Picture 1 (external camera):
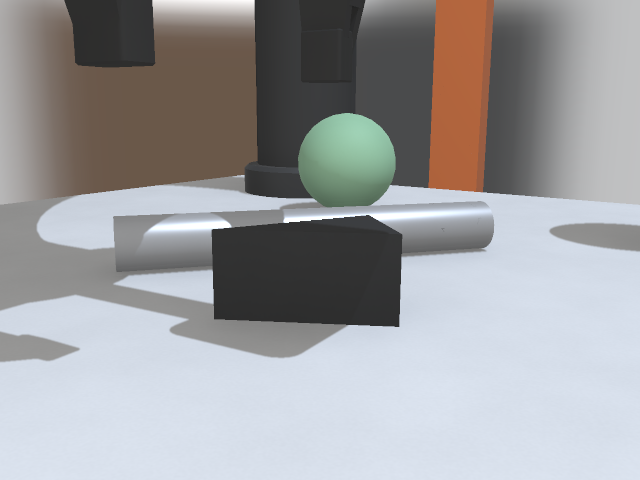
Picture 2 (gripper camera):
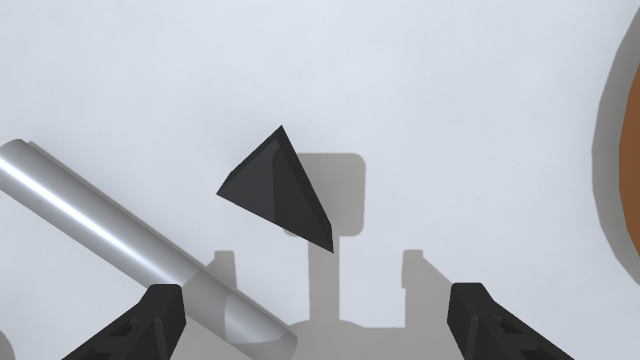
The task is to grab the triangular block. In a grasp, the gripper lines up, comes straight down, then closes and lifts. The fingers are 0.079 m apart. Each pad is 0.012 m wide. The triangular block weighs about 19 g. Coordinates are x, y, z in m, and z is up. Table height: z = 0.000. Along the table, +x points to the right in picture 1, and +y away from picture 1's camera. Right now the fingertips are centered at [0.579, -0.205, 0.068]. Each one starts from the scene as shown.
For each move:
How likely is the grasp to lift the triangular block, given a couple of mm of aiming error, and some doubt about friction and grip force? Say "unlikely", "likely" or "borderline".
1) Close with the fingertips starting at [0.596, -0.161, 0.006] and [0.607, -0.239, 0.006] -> likely
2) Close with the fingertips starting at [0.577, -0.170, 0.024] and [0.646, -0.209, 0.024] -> borderline
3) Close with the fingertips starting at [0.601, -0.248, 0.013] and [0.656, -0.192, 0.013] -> unlikely
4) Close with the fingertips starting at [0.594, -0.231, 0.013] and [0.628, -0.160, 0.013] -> likely
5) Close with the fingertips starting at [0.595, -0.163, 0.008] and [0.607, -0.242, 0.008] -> likely
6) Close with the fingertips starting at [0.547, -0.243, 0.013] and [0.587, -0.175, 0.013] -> unlikely
